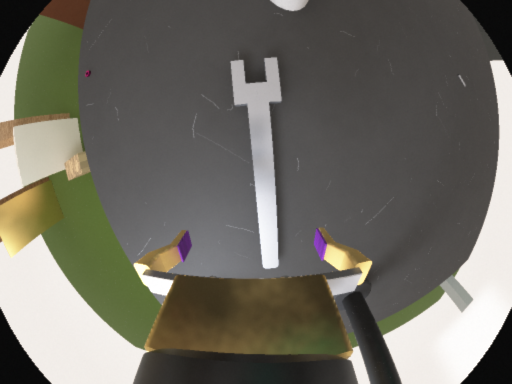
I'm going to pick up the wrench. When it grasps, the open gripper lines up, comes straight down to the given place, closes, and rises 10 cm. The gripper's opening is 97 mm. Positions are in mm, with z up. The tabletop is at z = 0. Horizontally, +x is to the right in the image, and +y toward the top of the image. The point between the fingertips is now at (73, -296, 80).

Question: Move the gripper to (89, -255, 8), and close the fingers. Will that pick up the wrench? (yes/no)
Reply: yes

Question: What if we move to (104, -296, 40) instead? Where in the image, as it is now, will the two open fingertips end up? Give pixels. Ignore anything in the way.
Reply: (234, 215) and (332, 212)

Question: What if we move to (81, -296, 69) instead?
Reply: (204, 231) and (320, 228)
